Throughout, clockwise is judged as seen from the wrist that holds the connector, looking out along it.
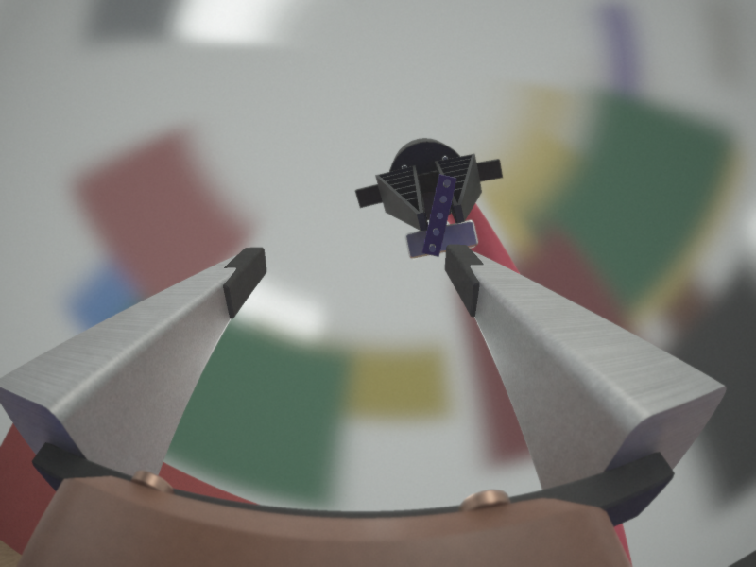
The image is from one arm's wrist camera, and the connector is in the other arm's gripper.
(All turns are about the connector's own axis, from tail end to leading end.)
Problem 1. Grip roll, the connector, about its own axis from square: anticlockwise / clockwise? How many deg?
Anticlockwise, 25 degrees
